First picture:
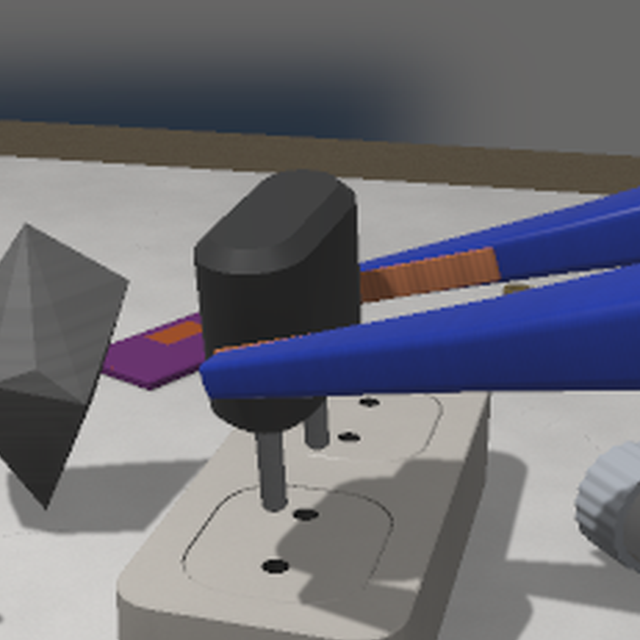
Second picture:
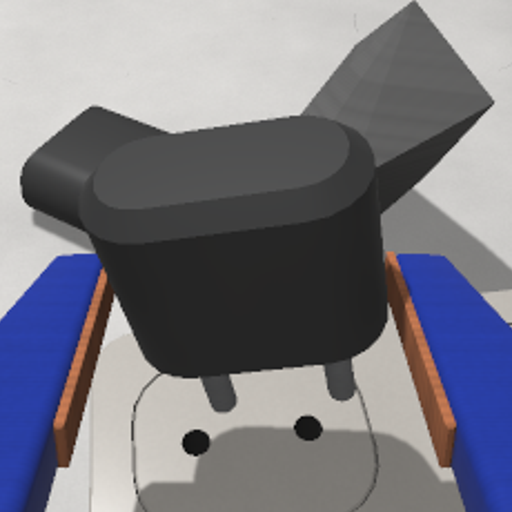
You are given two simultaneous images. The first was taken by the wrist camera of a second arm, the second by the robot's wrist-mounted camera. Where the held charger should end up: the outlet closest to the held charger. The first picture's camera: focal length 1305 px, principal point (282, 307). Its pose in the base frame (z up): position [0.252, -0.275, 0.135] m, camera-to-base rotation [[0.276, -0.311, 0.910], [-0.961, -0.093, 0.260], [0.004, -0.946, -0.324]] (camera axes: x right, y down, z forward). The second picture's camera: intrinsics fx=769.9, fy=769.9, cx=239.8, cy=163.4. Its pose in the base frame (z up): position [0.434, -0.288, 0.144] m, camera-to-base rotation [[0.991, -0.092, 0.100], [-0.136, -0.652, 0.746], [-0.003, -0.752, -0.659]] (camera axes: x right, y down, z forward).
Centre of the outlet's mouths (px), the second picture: (252, 435)
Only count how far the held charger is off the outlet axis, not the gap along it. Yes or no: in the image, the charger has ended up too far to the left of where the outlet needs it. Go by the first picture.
No
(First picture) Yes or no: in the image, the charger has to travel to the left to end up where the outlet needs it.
Yes
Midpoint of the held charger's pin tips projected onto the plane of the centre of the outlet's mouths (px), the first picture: (296, 526)
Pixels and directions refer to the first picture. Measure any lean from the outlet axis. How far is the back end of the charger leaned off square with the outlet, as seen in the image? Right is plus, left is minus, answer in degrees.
-4.0°
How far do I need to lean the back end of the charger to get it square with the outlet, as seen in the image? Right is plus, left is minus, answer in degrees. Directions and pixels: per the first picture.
4.0°
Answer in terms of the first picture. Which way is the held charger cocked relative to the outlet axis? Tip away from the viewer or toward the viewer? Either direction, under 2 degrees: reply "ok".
Away
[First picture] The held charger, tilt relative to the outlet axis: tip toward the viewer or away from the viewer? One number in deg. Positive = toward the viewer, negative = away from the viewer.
-9.6
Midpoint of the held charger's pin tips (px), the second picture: (282, 396)
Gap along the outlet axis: 10.1 mm
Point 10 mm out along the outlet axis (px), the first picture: (291, 487)
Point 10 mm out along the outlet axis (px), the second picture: (253, 402)
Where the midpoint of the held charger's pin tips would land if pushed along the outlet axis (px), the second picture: (280, 429)
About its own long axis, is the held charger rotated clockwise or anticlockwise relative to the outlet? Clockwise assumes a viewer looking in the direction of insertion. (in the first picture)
Clockwise
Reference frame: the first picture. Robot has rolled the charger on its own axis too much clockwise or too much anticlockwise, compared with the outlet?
clockwise
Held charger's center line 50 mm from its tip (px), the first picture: (276, 211)
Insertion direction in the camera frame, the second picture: [0.00, 0.75, 0.66]
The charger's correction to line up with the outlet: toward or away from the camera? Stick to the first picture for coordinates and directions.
Toward
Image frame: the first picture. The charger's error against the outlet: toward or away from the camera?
Away
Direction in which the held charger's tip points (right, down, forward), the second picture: [0.18, 0.74, 0.65]
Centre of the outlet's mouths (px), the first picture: (290, 539)
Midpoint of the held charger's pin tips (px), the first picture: (297, 474)
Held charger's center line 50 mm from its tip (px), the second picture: (220, 165)
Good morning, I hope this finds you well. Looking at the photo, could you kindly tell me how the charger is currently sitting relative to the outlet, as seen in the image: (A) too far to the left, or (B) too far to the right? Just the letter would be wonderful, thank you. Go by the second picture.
B
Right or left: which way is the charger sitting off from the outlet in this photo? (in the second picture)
right
